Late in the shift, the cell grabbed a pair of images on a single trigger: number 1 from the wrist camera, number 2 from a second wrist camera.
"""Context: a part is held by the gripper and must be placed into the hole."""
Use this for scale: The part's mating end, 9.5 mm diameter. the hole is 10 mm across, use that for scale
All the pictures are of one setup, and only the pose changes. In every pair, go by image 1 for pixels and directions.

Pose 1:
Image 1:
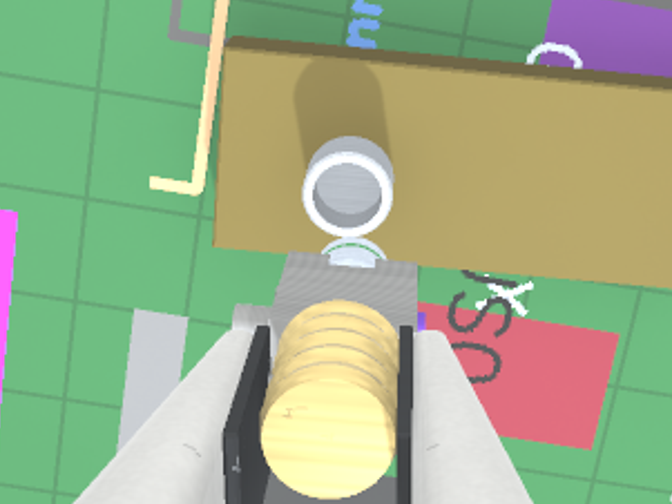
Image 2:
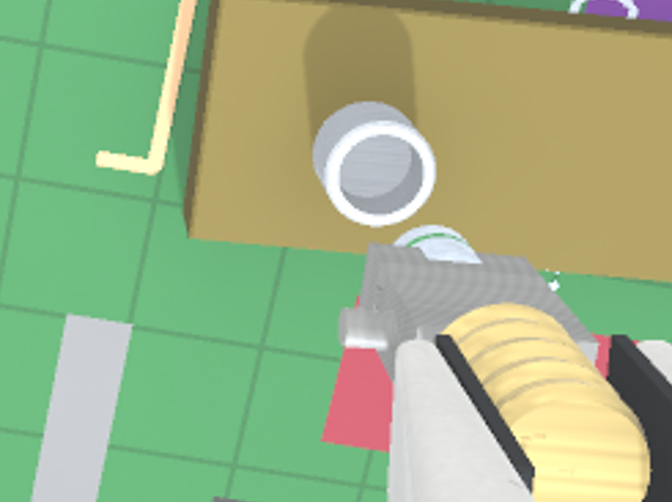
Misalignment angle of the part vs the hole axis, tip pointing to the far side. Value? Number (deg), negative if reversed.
1

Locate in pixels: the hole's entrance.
(347, 195)

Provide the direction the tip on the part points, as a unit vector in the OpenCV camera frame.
[0.00, -0.23, 0.97]

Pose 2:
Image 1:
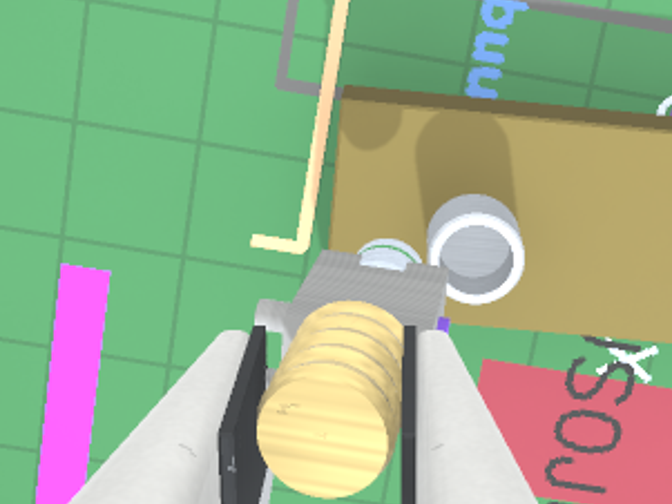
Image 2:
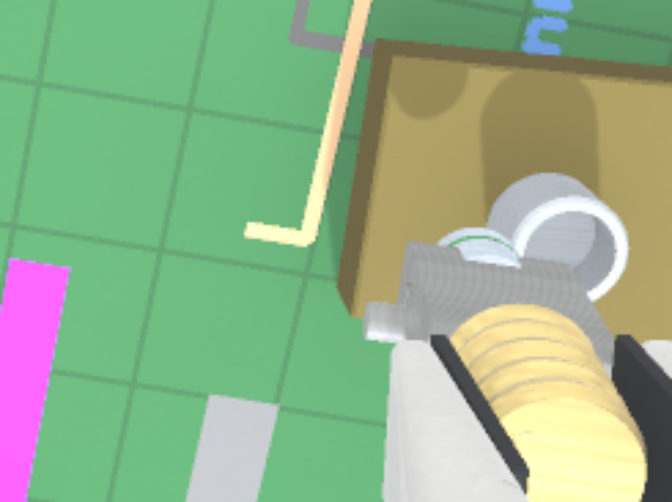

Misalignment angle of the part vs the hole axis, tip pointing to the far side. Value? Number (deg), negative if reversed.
1

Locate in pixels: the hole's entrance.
(476, 260)

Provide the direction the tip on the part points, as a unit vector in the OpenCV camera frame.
[0.13, -0.22, 0.97]

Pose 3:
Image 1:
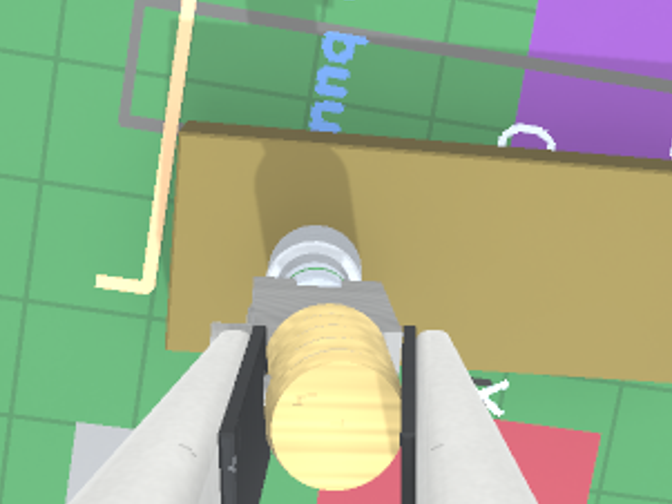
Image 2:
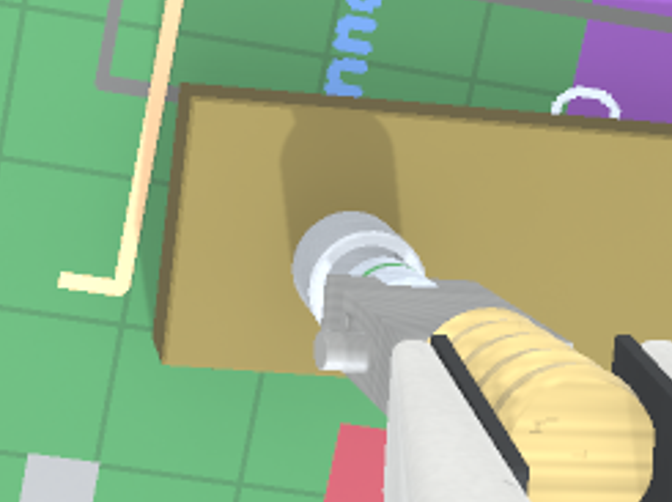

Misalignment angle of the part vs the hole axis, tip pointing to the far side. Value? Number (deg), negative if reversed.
3

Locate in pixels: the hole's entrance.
(313, 289)

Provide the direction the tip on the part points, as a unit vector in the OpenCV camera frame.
[-0.15, -0.11, 0.98]

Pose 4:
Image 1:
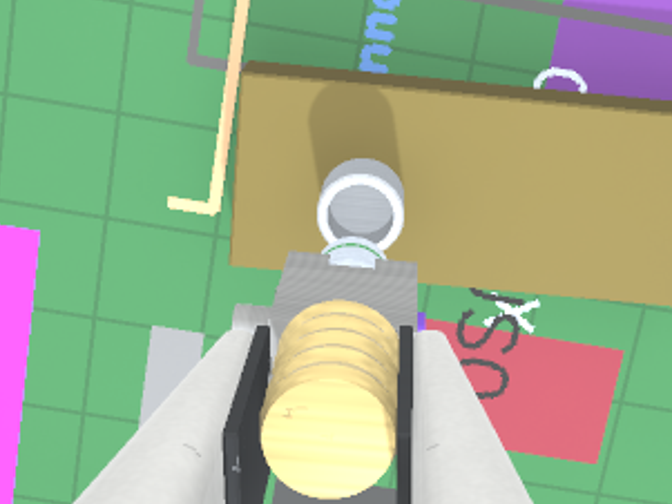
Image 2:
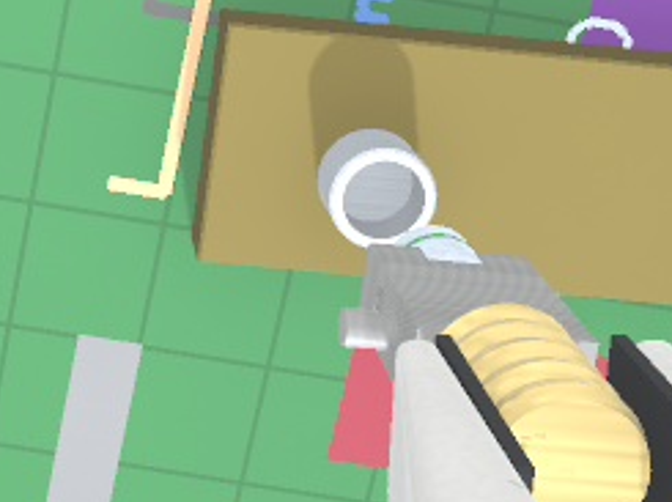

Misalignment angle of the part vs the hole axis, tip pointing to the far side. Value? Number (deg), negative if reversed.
0

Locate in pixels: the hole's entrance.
(360, 216)

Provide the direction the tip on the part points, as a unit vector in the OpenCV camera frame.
[0.00, -0.23, 0.97]

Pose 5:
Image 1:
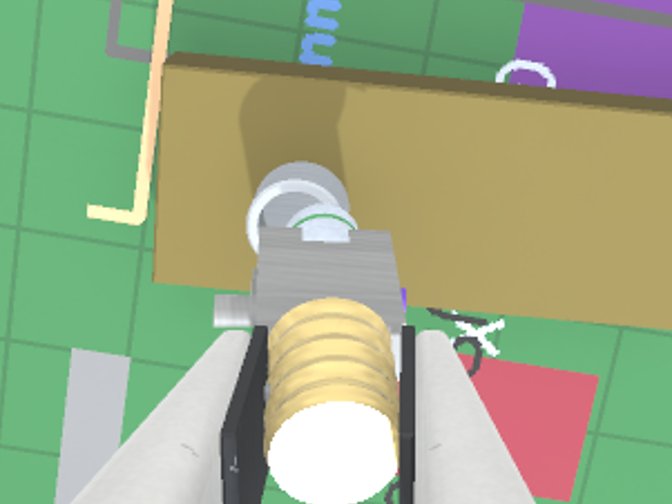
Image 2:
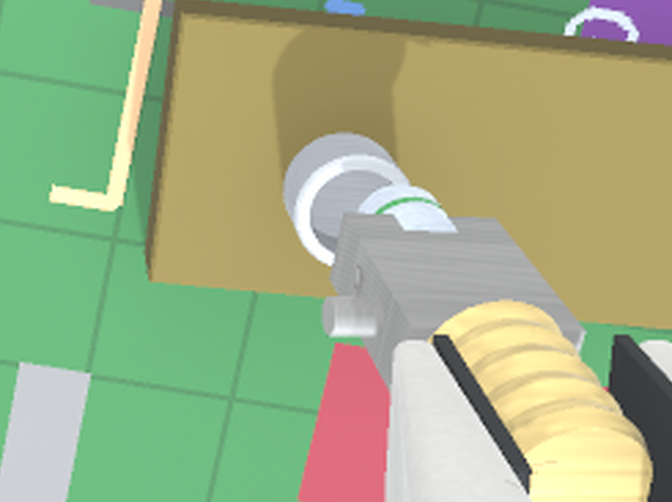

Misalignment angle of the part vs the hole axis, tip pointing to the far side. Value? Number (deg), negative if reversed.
-8

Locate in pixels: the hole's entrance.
(295, 227)

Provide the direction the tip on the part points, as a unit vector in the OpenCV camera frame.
[-0.11, -0.39, 0.91]
